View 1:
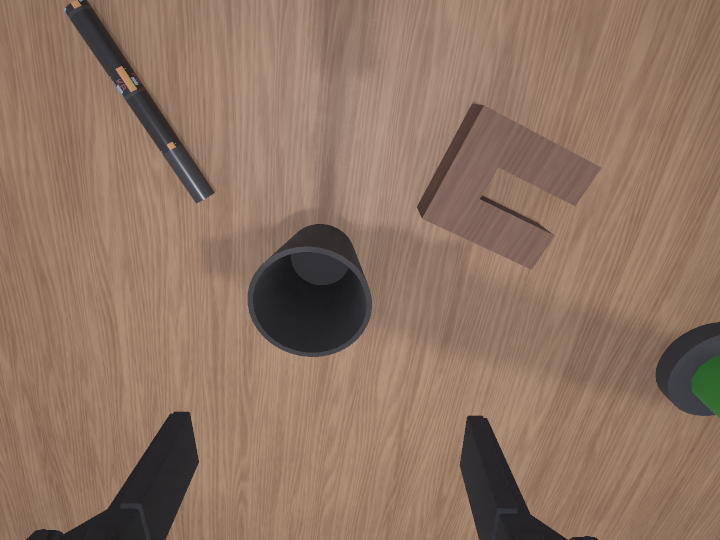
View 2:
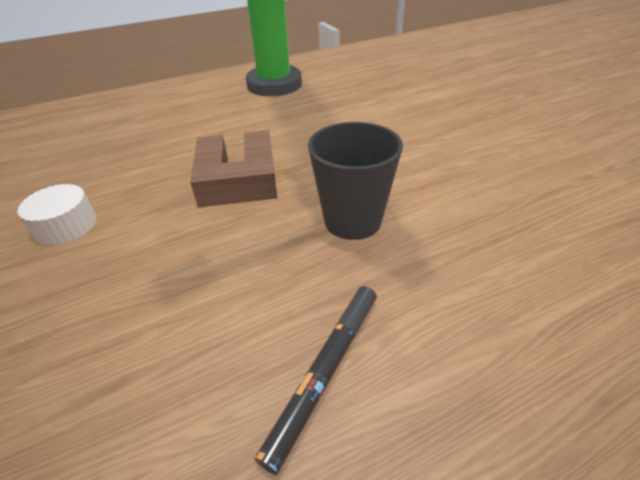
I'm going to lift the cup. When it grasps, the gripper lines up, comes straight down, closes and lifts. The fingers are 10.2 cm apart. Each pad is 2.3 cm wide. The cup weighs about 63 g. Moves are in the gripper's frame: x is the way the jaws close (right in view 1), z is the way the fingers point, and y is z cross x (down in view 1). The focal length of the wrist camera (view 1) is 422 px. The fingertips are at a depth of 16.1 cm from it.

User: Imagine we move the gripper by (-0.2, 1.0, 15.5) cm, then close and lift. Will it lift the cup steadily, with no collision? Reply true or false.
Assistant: false

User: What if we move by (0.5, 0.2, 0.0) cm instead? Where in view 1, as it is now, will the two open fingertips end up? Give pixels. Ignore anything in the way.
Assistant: (209, 440) and (476, 444)

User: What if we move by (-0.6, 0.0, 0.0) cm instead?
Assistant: (178, 437) and (446, 440)
